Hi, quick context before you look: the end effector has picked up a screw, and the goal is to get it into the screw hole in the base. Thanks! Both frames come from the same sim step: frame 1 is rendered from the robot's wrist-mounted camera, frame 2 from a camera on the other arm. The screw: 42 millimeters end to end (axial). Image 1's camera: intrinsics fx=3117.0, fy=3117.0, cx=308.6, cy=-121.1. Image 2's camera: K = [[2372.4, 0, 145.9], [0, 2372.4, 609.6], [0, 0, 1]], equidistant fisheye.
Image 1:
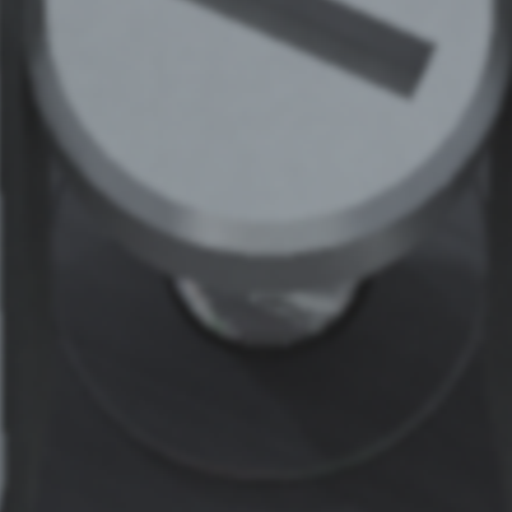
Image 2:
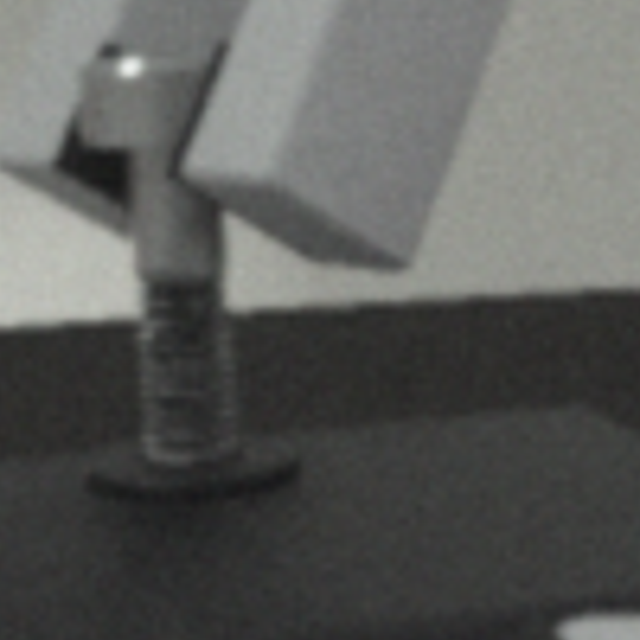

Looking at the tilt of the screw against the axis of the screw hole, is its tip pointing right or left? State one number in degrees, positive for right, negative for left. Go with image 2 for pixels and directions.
0
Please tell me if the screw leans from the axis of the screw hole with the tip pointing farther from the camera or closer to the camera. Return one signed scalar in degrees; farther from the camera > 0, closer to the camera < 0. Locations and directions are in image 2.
0
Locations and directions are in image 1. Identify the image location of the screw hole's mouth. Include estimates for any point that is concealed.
[269, 253]
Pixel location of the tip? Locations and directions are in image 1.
[267, 251]
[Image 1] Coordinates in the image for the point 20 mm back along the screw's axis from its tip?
[268, 152]
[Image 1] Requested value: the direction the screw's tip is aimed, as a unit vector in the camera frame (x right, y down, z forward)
[-0.01, 0.34, 0.94]
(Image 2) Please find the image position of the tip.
[191, 454]
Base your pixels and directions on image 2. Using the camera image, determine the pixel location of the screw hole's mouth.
[191, 456]
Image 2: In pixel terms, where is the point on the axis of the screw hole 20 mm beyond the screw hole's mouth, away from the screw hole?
[181, 270]
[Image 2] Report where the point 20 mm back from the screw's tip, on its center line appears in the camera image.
[181, 268]
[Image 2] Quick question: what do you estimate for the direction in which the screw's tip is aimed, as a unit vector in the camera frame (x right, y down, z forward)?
[0.06, 0.96, 0.28]
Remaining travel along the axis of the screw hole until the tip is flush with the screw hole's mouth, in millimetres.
0 mm
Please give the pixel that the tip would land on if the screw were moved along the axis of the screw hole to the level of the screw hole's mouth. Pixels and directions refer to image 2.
[192, 456]
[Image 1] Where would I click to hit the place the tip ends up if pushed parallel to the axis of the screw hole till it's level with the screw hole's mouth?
[267, 252]
